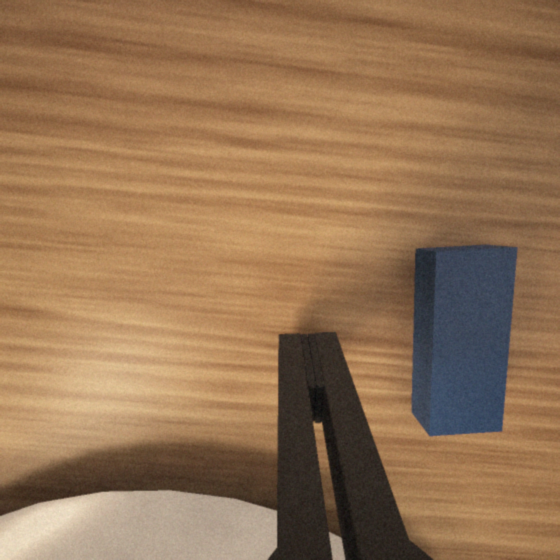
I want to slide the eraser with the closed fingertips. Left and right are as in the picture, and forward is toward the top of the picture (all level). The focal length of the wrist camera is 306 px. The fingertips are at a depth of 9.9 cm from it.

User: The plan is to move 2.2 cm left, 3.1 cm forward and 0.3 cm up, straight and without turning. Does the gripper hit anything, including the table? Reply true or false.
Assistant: false
